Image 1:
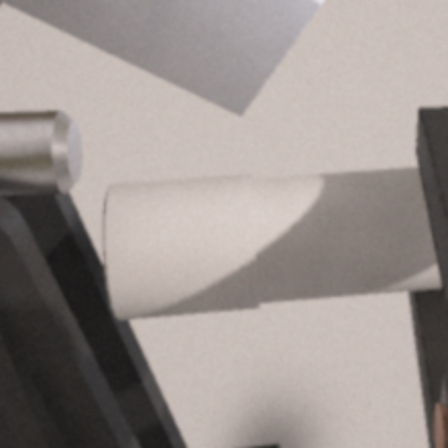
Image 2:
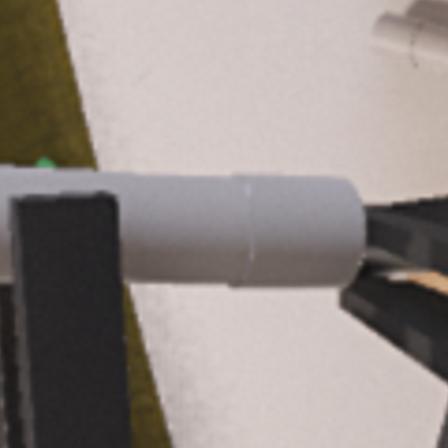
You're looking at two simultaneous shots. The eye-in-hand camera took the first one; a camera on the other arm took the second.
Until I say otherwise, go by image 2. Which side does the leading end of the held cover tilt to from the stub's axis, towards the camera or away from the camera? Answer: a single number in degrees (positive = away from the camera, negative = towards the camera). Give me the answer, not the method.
0
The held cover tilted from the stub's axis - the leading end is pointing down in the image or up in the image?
Down
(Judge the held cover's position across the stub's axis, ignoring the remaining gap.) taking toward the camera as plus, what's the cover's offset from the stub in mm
+17.8 mm
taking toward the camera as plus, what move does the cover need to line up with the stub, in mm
-17.8 mm
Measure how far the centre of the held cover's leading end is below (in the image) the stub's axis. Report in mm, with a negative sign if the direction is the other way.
-2.9
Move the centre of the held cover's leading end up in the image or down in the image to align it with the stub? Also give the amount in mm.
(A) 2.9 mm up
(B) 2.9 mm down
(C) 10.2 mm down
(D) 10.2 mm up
B
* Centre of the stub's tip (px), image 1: x=75, y=151
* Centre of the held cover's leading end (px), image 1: x=115, y=251
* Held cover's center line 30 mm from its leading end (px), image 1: x=376, y=231
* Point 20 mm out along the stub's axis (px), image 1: x=282, y=144
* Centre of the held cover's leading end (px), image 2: x=341, y=232
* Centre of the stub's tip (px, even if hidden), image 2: x=296, y=255
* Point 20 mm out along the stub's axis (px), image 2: x=169, y=261
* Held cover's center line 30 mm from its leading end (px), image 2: x=130, y=228
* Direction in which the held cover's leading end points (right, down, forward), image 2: [0.92, 0.06, 0.38]
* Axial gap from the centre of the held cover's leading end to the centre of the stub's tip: 0.6 mm
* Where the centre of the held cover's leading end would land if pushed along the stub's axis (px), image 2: x=345, y=232
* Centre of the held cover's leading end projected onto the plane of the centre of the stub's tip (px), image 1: x=110, y=251
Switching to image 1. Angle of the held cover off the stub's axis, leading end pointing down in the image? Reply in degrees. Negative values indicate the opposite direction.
2
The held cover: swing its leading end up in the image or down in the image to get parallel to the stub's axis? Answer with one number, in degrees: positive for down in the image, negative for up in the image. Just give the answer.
-2
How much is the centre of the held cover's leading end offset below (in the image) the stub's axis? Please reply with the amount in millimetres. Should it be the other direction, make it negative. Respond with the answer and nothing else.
10.6
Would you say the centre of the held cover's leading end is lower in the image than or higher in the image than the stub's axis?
Lower
